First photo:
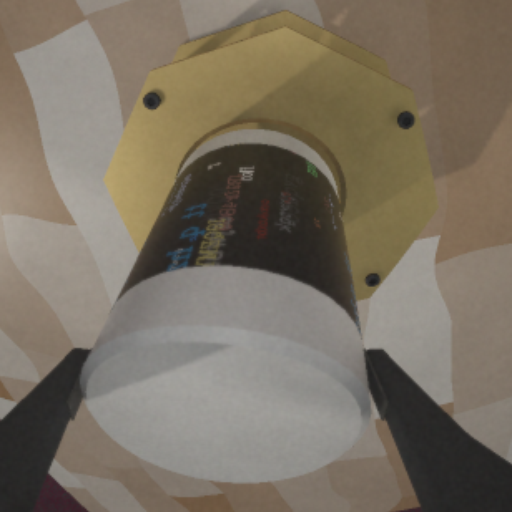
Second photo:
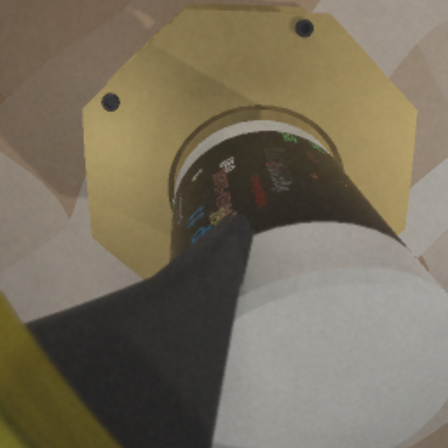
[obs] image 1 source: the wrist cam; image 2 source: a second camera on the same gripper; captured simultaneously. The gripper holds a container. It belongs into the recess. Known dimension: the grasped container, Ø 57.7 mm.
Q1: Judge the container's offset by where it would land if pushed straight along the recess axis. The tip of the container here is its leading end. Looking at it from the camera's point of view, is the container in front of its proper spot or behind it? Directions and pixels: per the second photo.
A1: behind
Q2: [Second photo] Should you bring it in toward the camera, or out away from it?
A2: In toward the camera
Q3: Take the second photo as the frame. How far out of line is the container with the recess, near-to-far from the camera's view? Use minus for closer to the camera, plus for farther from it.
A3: +1.3 mm
